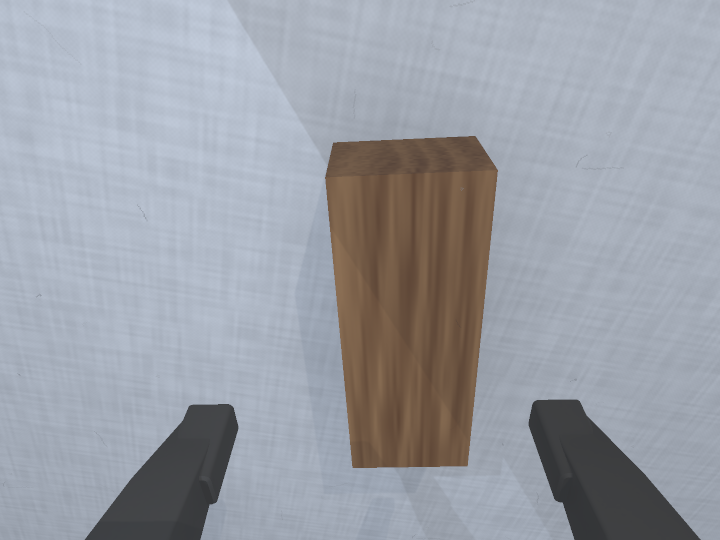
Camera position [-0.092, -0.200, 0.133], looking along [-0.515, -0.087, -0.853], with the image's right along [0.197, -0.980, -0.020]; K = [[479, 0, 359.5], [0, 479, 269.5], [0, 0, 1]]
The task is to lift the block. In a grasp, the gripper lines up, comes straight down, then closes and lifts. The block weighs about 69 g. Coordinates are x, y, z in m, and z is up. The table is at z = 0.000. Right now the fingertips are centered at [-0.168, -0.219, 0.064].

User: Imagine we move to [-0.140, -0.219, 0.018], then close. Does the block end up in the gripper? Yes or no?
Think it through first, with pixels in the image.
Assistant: Open fingertips: [286, 209] and [521, 202]
Their height above the table: 0.018 m
Way in: clear.
The fingers overlap it by 0.009 m from their tips.
Width at the pads: 0.039 m
Once gripped, the pads press on it head-on.
Weight: about 69 g
Center of mass: [407, 320], 0.041 m horizontally from the middle of where it's gripped
The pads can hold that.
Answer: Yes
